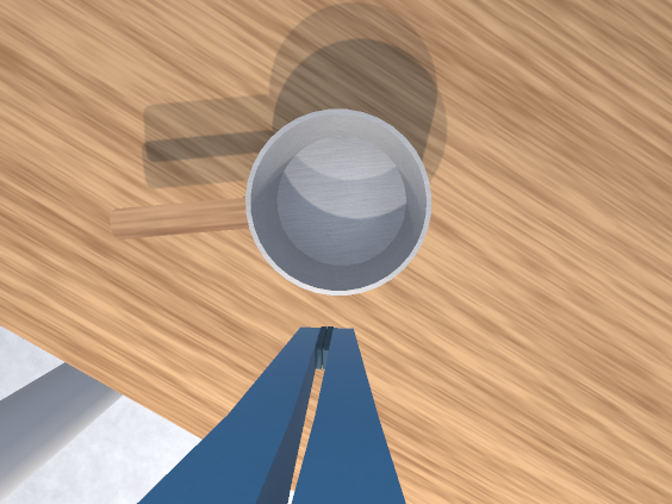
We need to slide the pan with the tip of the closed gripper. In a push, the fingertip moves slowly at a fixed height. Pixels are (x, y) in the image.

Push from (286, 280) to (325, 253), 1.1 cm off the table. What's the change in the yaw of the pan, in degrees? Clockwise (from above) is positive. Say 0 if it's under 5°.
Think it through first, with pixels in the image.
In the image, it goes mostly right.
The center of mass is at (332, 203).
The push's line passes below the center of mass.
Pushing right, below the center of mass, turns it counterclockwise.
Answer: -19
